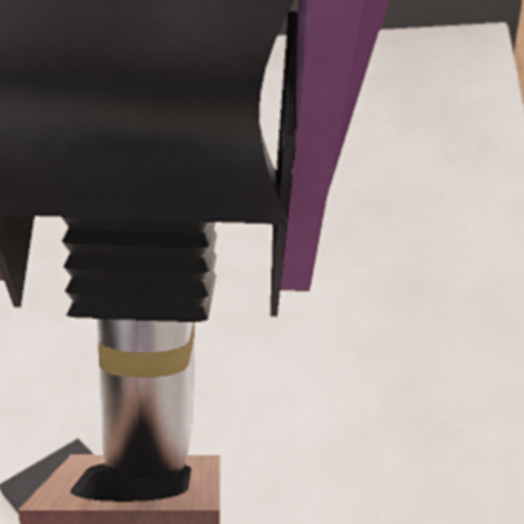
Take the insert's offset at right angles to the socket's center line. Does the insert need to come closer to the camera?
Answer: Yes.
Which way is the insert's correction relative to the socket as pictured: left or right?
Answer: Left
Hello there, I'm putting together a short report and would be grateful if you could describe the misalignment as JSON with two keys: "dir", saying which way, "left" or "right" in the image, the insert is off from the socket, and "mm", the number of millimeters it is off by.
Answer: {"dir": "right", "mm": 2.8}
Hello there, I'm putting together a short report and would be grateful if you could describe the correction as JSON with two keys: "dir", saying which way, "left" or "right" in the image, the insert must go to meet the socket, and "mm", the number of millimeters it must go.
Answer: {"dir": "left", "mm": 2.8}
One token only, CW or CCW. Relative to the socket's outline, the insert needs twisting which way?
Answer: CCW
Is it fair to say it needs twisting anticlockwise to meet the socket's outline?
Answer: Yes
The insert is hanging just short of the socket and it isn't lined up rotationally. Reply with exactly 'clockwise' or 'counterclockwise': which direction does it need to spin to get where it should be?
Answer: counterclockwise
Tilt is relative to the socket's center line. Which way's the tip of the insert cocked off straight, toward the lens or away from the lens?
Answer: Away
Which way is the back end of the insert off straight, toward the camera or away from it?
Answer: Toward the camera, by 13°.
